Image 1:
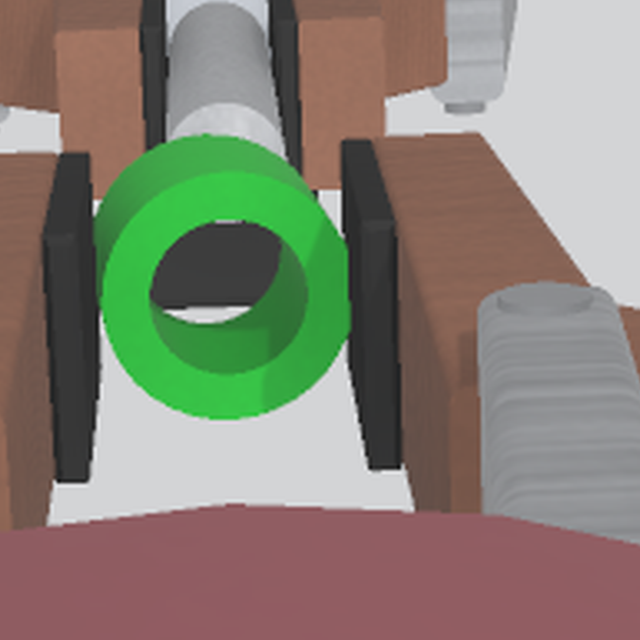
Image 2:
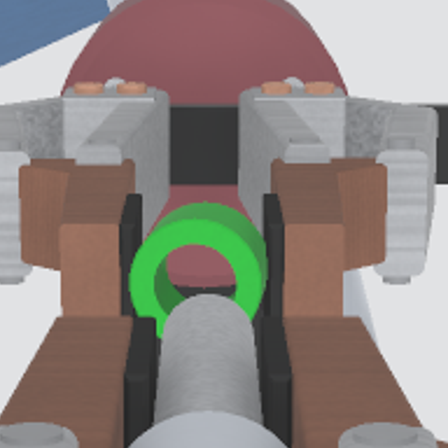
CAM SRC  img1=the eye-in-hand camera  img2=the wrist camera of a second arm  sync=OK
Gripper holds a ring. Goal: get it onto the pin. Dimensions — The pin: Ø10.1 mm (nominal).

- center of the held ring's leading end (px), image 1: (207, 250)
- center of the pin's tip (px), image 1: (225, 168)
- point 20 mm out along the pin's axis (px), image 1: (228, 223)
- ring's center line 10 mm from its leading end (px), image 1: (223, 285)
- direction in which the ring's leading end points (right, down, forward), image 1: [-0.08, -0.24, 0.97]
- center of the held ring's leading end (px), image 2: (195, 285)
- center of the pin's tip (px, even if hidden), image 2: (208, 334)
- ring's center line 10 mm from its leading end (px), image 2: (203, 269)
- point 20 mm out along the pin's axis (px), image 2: (208, 298)
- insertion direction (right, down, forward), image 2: [-0.01, 0.26, -0.97]
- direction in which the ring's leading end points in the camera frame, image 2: [-0.12, 0.26, -0.96]
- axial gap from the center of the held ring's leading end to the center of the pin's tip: 30 mm
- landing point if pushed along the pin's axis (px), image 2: (193, 338)
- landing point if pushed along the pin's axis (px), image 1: (205, 164)
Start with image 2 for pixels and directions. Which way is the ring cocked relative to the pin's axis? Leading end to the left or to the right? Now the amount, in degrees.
left, 6°
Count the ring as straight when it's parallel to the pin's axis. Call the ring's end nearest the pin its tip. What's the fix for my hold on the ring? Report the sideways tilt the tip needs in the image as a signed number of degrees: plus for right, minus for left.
6°
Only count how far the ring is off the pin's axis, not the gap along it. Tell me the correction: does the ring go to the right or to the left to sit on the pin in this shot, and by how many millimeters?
To the right, 2 millimeters
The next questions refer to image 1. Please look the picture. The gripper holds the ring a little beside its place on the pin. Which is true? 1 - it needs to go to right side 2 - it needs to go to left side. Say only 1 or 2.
1
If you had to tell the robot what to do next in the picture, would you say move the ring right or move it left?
I'd say move it right.
